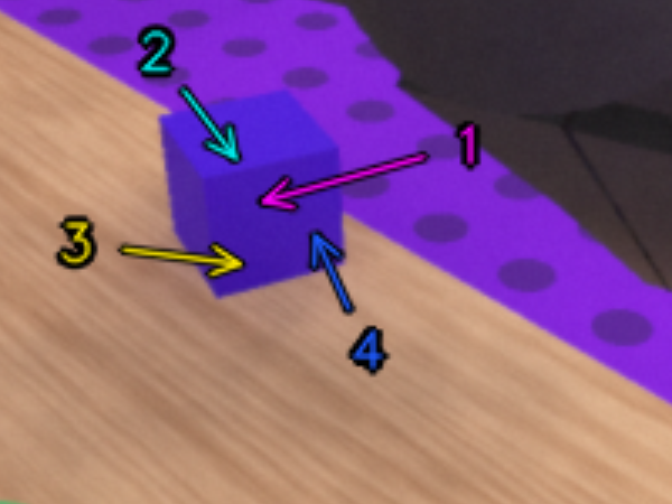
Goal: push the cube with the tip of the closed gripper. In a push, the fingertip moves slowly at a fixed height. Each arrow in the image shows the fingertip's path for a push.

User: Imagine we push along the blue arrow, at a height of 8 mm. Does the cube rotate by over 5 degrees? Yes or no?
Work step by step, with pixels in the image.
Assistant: The push goes from (348, 309) to (315, 236).
In the image, it goes mostly up.
The center of mass is at (252, 191). Projected to the push's height, it's at (256, 224).
The push's line passes right of the center of mass.
Pushing up, right of the center of mass, turns it counterclockwise.
Answer: Yes
